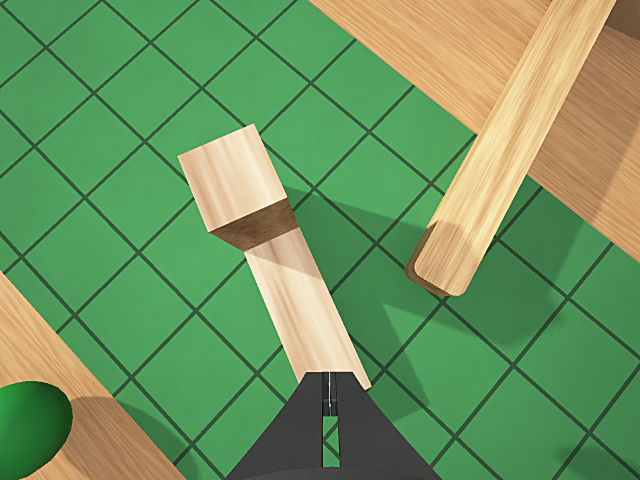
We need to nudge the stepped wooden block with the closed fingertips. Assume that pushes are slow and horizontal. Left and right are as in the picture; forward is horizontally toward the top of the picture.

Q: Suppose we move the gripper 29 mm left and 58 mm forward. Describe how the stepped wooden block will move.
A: It slides along with almost no turn.
